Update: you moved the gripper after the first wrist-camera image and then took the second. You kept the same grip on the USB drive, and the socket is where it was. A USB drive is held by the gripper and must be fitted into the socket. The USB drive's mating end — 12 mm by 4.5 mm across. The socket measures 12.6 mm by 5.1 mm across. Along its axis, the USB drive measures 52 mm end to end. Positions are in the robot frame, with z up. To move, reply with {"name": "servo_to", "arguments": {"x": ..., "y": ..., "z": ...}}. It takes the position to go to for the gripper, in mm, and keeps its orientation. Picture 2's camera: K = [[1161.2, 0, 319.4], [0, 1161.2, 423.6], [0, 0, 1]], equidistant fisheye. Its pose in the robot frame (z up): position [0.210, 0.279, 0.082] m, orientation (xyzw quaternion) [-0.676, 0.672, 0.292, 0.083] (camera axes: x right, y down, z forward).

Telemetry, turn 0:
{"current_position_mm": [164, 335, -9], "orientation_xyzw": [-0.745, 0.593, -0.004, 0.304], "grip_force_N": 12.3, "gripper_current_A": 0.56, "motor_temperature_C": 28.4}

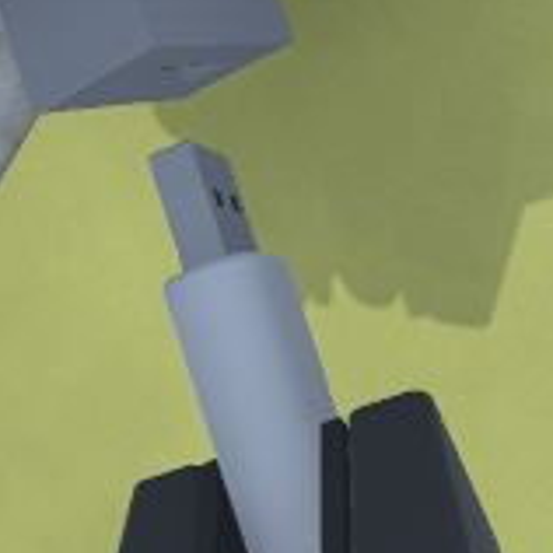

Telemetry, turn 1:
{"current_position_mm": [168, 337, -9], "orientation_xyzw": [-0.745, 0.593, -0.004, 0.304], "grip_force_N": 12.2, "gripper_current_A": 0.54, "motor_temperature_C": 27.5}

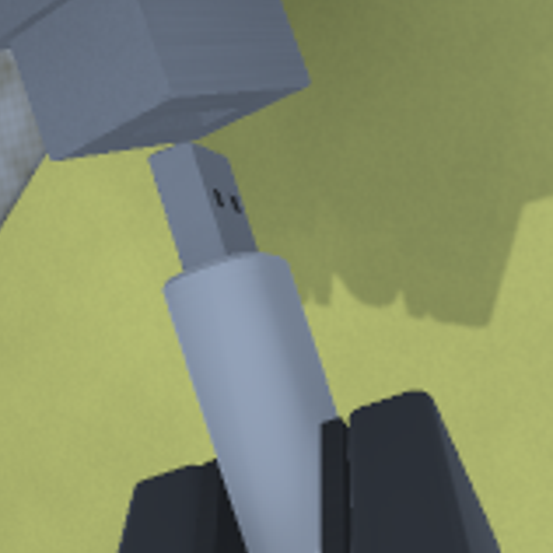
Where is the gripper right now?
[168, 337, -9]
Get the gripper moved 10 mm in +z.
{"name": "servo_to", "arguments": {"x": 168, "y": 337, "z": 1}}
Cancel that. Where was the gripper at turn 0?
[164, 335, -9]
